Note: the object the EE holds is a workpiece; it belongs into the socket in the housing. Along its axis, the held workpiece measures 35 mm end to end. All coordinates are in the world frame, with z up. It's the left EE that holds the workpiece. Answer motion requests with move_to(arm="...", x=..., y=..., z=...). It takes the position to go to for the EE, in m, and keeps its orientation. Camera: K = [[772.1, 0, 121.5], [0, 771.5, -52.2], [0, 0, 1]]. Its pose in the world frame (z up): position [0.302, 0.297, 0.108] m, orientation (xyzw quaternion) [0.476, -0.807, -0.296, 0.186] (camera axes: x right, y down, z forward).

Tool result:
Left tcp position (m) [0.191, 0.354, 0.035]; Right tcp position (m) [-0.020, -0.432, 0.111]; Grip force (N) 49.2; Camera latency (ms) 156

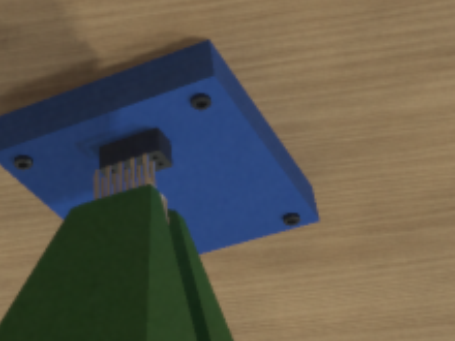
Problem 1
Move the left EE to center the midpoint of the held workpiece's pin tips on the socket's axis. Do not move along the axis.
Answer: move_to(arm="left", x=0.175, y=0.359, z=0.035)
